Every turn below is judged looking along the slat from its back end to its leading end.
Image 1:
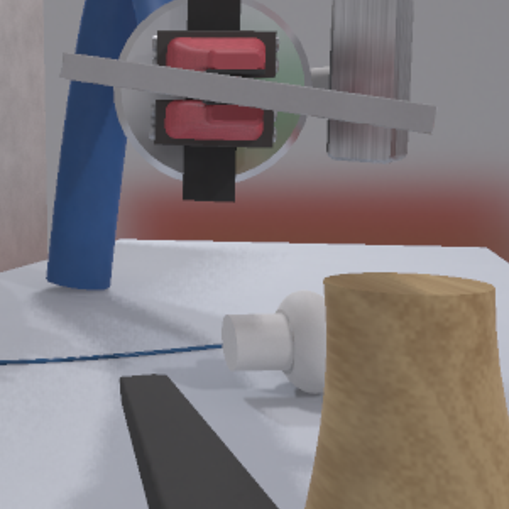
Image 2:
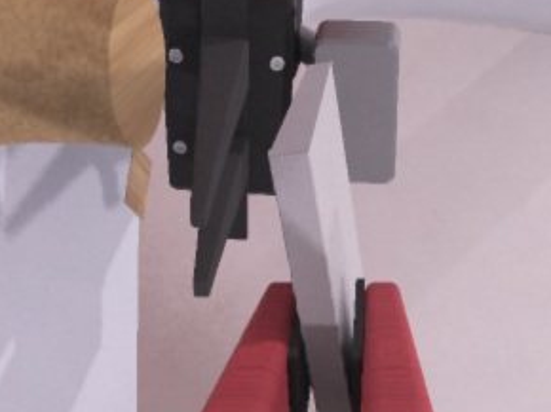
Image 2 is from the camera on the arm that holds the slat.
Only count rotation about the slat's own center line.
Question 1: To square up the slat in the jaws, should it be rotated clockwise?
Yes
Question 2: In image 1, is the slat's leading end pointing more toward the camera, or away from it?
Toward
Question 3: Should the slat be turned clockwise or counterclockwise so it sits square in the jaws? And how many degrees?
Clockwise, 8°
